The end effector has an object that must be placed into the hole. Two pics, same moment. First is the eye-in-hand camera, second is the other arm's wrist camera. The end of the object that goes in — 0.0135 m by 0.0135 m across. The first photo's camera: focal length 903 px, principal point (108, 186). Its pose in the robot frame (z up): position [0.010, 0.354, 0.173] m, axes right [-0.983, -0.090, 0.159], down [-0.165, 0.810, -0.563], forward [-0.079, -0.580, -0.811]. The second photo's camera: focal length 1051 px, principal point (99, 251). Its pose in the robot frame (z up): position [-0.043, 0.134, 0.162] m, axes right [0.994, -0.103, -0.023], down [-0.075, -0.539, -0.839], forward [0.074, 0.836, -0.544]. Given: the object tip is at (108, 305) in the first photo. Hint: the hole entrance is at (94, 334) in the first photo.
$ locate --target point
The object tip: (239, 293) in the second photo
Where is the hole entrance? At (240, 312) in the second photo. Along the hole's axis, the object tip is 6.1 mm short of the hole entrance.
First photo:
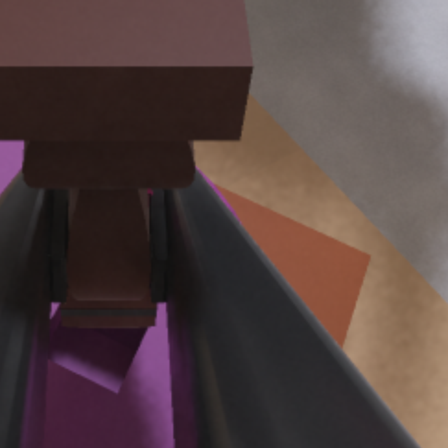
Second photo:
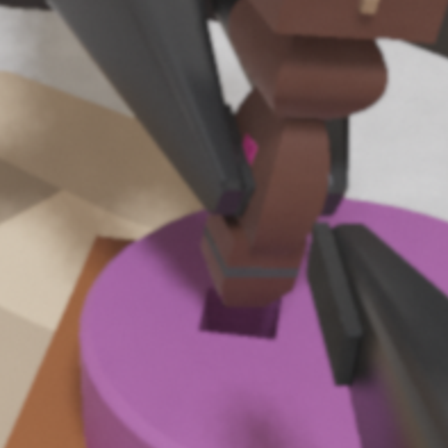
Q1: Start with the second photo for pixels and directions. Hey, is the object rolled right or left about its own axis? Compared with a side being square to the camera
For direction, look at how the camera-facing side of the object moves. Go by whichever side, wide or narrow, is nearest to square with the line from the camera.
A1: Right

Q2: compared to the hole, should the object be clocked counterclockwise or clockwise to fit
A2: clockwise

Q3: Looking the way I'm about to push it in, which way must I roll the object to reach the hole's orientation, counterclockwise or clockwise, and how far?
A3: Clockwise, 24°.

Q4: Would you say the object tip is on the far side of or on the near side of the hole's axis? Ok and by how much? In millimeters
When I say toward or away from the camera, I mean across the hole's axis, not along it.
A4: 2.4 mm to the near side

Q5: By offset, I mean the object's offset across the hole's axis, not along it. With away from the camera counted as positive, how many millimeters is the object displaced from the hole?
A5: -2.4 mm

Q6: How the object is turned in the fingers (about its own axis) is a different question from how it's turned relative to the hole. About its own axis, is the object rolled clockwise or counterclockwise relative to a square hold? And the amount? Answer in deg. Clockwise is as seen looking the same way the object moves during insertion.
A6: 0°
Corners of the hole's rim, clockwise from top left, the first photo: (72, 279), (153, 317), (117, 393), (33, 351)
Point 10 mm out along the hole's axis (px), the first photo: (104, 305)
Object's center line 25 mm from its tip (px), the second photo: (270, 176)
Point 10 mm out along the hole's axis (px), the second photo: (243, 268)
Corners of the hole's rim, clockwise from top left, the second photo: (208, 287), (282, 295), (276, 340), (197, 331)
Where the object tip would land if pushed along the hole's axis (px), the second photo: (237, 320)
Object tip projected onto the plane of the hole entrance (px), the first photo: (102, 322)
